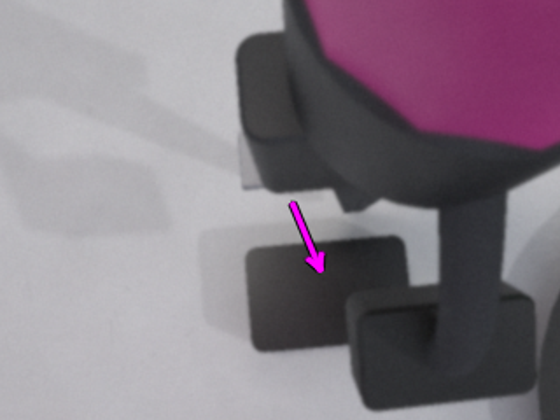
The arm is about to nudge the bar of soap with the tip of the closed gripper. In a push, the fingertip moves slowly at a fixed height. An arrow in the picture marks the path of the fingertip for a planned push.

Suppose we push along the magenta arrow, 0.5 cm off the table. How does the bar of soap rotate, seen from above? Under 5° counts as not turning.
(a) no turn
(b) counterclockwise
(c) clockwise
a
